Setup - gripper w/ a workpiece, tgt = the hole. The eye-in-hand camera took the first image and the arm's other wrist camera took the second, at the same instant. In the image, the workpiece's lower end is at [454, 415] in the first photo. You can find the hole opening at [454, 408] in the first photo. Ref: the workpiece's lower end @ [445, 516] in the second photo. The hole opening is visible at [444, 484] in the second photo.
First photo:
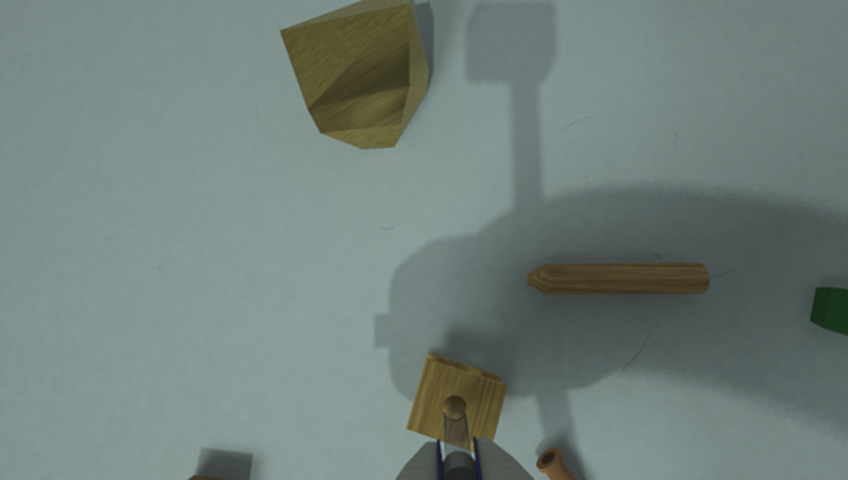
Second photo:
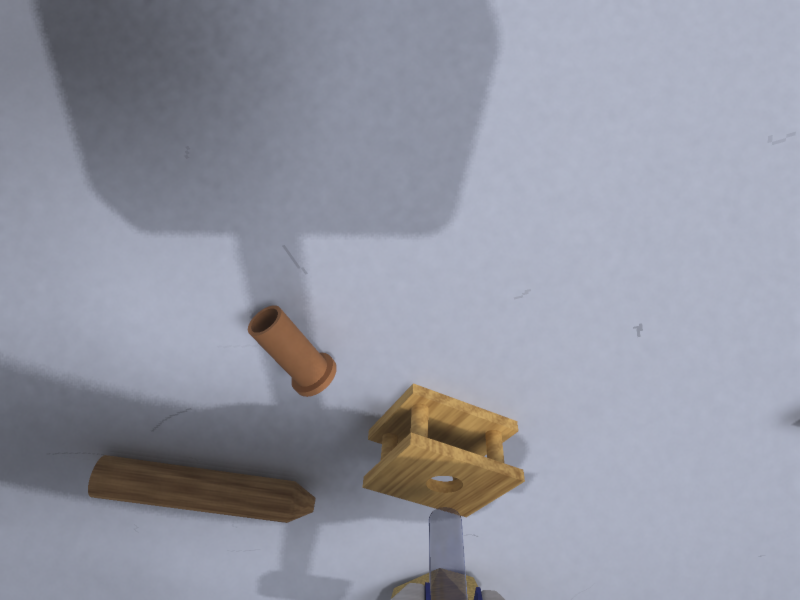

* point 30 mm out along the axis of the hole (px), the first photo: [456, 435]
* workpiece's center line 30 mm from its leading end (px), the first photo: [459, 467]
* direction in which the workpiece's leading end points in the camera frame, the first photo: [0.04, -0.06, 1.00]
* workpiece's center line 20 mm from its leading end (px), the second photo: [448, 588]
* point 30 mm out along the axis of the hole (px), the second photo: [445, 598]
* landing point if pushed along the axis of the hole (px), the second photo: [444, 484]
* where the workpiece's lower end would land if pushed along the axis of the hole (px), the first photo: [454, 408]
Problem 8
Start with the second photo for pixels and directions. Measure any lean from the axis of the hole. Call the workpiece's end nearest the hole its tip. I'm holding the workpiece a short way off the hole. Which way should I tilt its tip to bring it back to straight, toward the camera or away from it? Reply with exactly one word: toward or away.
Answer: toward
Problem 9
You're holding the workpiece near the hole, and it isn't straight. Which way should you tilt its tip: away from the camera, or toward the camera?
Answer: toward
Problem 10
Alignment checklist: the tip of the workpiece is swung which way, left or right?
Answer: left
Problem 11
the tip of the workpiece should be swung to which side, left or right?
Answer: right
